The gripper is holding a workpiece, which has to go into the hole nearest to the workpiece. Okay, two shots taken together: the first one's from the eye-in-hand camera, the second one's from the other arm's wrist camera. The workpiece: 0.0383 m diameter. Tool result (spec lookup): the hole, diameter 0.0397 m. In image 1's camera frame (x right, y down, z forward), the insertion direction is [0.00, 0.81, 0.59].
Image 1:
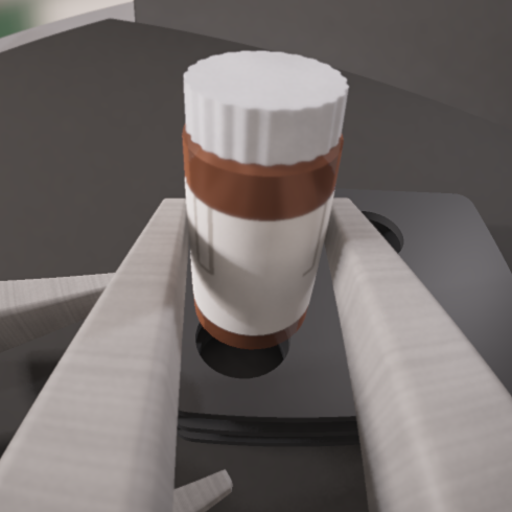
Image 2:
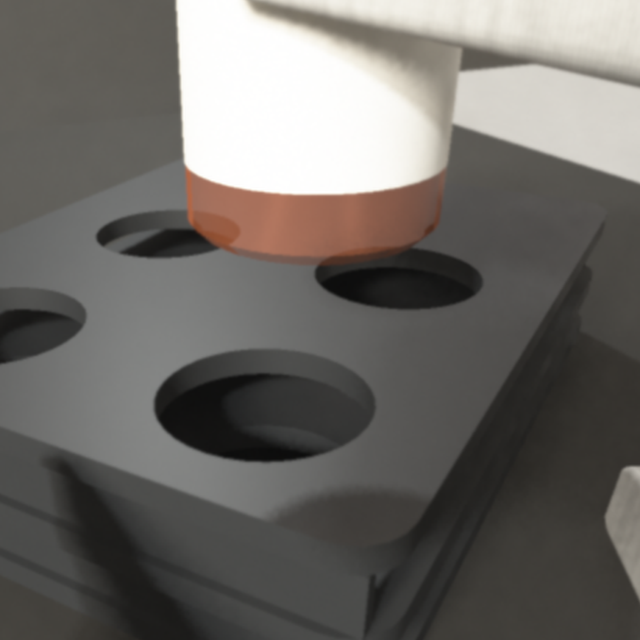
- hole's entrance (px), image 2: (264, 398)
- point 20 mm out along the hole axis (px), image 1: (245, 308)
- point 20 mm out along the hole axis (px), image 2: (264, 294)
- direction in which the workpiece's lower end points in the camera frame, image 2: [0.02, 0.84, 0.55]
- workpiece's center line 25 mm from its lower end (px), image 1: (255, 254)
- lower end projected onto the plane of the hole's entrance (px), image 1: (247, 351)
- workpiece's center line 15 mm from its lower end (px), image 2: (315, 122)
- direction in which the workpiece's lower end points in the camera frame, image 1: [0.00, 0.81, 0.59]
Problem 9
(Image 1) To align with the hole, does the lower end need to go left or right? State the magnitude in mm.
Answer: left, 2.0 mm
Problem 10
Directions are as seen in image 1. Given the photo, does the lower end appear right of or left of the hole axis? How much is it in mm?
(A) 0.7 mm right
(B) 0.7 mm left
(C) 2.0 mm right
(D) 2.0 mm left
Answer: C
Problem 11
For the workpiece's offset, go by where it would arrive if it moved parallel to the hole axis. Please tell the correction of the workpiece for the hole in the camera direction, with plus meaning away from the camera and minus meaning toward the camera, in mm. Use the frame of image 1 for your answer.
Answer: +7.2 mm
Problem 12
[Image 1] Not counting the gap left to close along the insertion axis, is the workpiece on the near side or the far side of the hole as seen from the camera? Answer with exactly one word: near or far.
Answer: near
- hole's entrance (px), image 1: (243, 336)
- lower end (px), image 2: (311, 224)
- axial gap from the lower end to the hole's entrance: 32.4 mm
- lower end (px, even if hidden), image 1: (251, 304)
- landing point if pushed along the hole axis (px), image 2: (305, 404)
